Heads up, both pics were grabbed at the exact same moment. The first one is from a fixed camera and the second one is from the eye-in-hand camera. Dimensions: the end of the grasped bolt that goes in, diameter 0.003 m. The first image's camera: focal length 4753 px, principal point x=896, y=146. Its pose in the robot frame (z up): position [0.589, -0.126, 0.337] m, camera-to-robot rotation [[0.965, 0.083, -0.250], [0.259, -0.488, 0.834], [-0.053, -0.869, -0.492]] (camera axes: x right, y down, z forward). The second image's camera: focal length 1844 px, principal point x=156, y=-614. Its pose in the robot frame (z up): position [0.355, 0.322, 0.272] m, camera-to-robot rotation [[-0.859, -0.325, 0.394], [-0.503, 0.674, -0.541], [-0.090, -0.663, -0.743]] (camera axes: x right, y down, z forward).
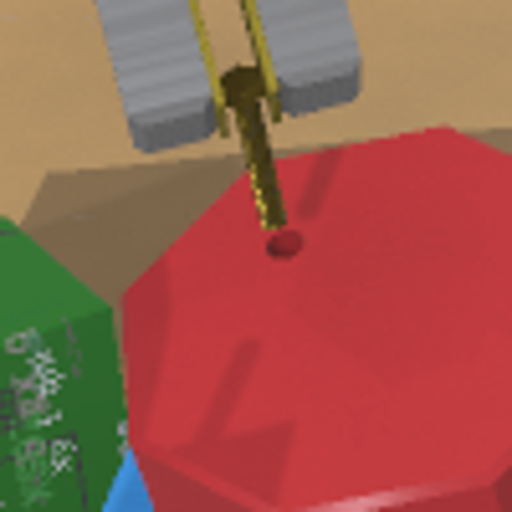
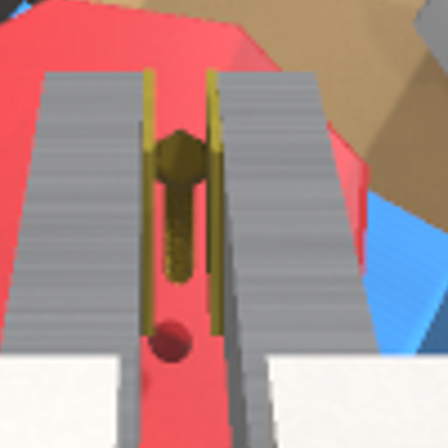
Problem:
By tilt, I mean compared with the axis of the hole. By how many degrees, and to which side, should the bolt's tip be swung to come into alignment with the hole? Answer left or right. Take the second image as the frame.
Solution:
3.3 degrees, left

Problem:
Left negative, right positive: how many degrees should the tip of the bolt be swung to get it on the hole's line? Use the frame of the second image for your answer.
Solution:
-3.3°

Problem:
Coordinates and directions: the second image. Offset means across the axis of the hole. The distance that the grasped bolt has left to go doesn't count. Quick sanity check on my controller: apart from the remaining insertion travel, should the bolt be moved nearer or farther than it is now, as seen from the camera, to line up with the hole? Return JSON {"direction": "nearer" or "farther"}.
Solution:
{"direction": "nearer"}

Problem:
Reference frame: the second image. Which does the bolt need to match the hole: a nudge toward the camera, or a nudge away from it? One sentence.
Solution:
It needs a nudge toward the camera.

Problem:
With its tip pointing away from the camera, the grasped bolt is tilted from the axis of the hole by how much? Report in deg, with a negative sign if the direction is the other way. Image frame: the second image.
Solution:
4.1

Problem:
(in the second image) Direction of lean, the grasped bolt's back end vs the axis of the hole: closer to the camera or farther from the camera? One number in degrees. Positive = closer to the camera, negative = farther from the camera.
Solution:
4.1
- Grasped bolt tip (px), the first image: x=274, y=222
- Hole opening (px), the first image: x=285, y=244
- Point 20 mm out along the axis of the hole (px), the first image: x=244, y=119
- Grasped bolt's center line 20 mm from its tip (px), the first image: x=241, y=83
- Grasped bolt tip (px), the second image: x=178, y=270
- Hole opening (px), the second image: x=170, y=341
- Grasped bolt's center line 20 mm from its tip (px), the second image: x=180, y=158
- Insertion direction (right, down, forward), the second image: [-0.07, 0.84, 0.55]
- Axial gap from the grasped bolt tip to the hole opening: 7.0 mm
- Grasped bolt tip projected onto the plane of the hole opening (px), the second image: x=173, y=311
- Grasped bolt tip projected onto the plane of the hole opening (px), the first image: x=288, y=265

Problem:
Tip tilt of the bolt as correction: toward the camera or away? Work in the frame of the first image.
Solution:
As correction, the tip should be tilted 3.5° away from the camera.
